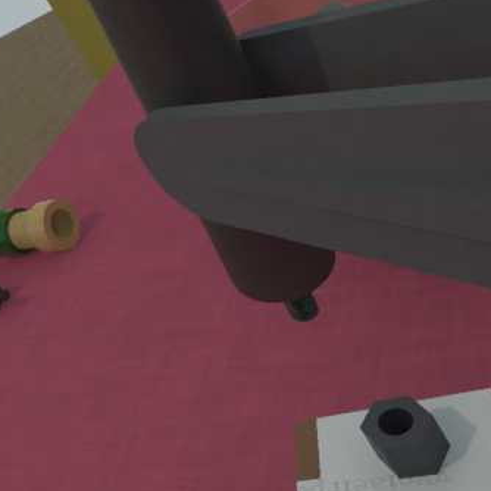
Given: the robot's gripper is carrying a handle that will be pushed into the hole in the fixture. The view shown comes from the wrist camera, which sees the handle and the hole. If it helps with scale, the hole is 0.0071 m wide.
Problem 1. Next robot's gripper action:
Swing the handle's top 4.3° left and 11.0° away from the camera, pivoting on its tip. Shift the handle 4 mm right and 4 mm towards the camera. Then guide it straight in.
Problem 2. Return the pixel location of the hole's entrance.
(395,421)
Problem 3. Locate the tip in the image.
(304,311)
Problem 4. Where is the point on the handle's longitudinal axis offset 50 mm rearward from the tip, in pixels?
(217,132)
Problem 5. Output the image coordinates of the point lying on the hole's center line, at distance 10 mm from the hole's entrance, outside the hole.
(374,388)
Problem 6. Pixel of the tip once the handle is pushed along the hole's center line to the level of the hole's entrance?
(368,414)
